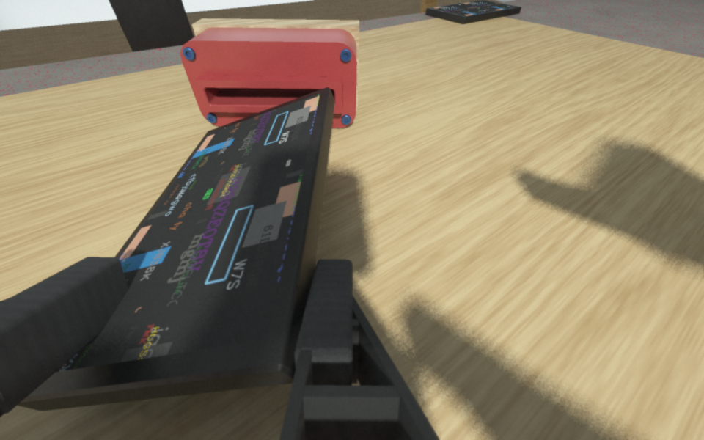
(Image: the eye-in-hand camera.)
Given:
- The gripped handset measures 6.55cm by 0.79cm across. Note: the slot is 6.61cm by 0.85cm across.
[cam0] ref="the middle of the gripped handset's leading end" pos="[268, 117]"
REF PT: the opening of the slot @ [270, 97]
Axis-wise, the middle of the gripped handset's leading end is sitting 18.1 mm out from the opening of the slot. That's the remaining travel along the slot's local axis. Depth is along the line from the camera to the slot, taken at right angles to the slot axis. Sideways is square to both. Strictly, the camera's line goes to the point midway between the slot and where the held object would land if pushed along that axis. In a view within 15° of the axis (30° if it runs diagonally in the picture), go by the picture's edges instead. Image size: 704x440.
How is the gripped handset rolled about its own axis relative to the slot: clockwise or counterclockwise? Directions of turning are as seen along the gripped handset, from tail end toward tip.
Counterclockwise
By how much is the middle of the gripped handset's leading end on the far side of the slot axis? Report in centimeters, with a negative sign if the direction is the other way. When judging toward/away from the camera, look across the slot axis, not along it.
0.01
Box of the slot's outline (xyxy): [203, 88, 334, 106]
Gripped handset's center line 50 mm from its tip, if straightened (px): [239, 182]
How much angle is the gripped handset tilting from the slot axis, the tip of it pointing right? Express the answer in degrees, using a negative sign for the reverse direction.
0
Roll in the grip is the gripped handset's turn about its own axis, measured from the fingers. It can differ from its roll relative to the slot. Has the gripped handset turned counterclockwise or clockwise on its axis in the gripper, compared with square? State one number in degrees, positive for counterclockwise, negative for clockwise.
20
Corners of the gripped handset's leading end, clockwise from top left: [209, 131], [328, 88], [333, 101], [217, 142]
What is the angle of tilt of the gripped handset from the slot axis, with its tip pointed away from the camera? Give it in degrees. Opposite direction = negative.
1
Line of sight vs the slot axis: 27°
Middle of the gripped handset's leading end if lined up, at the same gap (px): [262, 113]
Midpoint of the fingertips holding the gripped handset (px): [222, 283]
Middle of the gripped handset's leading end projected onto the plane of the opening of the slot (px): [276, 101]
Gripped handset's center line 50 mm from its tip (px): [239, 180]
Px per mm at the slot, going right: 2.1
